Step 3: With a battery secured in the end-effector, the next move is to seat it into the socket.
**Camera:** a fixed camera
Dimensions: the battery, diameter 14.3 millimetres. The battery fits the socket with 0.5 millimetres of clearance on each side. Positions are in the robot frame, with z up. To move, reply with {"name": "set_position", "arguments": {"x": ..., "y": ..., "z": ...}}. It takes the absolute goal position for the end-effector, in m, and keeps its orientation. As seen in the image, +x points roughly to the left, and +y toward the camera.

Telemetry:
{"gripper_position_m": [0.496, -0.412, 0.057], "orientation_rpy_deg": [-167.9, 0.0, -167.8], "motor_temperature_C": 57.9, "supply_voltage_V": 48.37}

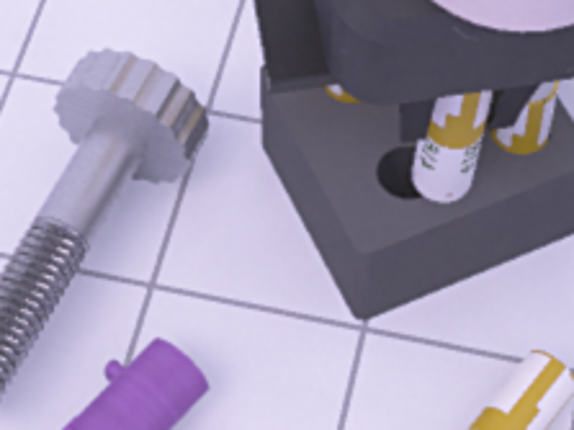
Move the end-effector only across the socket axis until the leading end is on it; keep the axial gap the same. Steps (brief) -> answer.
Now at [0.496, -0.412, 0.057]
Move by [0.008, -0.001, 0.000]
x: 0.496 + 0.008 = 0.504
y: -0.412 - 0.001 = -0.413
z: 0.057 + 0.000 = 0.057
=> {"name": "set_position", "arguments": {"x": 0.504, "y": -0.413, "z": 0.057}}
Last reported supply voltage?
48.37 V
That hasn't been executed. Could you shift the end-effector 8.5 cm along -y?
{"name": "set_position", "arguments": {"x": 0.496, "y": -0.497, "z": 0.057}}
